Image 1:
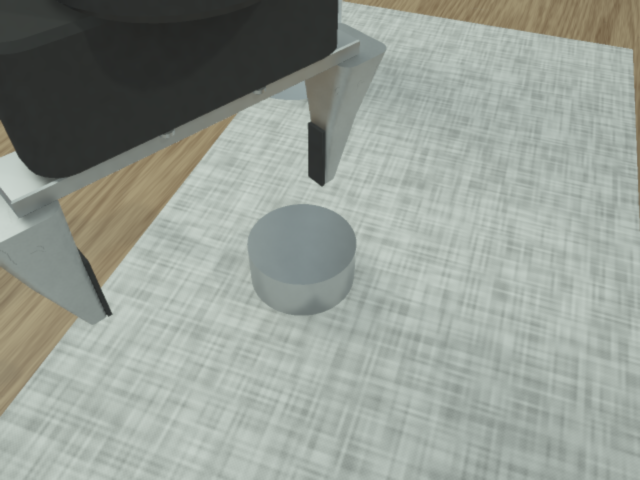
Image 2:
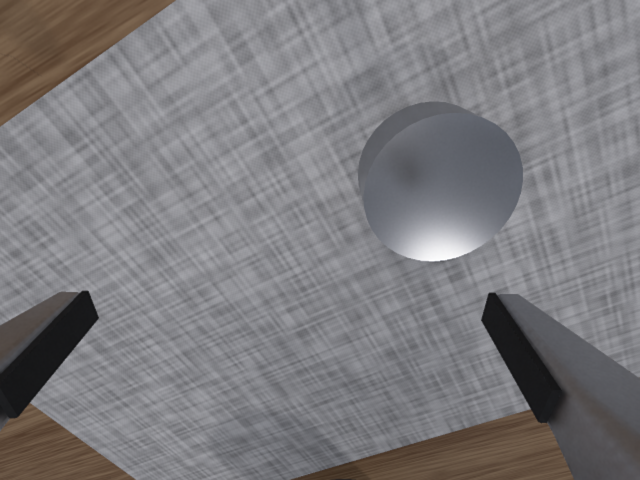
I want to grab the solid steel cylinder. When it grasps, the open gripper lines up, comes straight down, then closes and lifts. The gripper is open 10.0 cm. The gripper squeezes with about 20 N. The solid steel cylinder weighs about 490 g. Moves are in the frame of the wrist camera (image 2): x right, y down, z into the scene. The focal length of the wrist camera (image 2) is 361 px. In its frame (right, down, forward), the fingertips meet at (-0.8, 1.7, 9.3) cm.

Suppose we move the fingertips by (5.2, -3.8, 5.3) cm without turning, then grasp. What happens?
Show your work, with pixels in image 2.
Open fingertips: (305, 187) and (554, 187)
Their height above the table: 0.9 cm
Way in: clear.
The fingers overlap it by 1.7 cm from their tips.
Width at the pads: 5.5 cm
Once gripped, the pads press on it head-on.
Weight: about 490 g
Center of mass: (432, 182), 0.4 cm horizontally from the middle of where it's gripped
The pads can hold that.
Answer: It's held firmly, and lifts cleanly.
